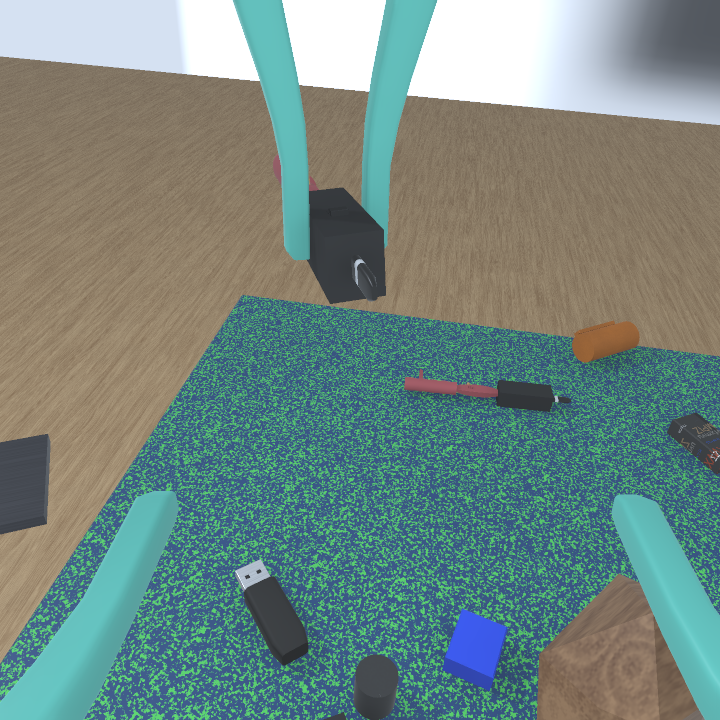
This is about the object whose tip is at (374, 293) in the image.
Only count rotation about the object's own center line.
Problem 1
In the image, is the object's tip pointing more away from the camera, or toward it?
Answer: toward
